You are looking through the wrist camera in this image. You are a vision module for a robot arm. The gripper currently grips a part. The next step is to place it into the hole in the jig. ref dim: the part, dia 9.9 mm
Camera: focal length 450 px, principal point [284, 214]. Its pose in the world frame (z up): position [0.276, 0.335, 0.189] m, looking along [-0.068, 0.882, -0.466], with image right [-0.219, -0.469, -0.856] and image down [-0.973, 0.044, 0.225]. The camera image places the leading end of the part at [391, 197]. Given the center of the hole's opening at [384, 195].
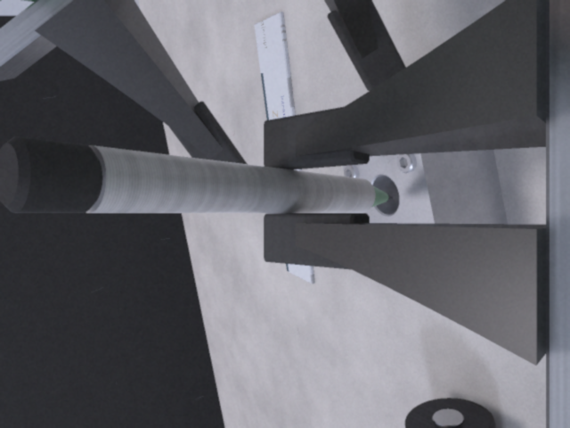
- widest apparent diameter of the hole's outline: 40 px
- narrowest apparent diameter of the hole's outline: 26 px
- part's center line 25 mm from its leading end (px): [349, 195]
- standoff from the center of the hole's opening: 5.0 mm
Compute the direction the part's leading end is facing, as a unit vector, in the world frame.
[-0.19, 0.38, -0.90]
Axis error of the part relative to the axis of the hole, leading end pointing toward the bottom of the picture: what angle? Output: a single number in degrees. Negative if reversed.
+9
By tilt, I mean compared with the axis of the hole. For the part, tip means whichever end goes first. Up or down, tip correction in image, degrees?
Up 9°
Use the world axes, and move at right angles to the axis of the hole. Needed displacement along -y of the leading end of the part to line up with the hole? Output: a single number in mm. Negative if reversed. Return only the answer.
-9.0
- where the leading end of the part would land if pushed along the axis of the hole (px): [403, 194]
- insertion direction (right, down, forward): [0.86, -0.22, 0.47]
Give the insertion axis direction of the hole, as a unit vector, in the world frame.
[0.00, 0.00, -1.00]
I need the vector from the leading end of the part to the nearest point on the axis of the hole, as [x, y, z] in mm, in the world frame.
[0.4, 9.0, 0.0]
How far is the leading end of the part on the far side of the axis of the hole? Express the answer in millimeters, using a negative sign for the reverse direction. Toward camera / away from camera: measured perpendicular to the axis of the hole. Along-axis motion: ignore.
-8.9
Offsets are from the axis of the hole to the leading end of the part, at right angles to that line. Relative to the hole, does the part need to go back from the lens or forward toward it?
Back from the lens, 8.9 mm.
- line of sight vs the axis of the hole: 50°
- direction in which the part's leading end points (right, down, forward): [0.64, 0.00, 0.77]
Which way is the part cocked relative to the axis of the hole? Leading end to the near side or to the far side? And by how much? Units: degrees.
24° to the far side
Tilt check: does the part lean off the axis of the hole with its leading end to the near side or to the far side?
far side
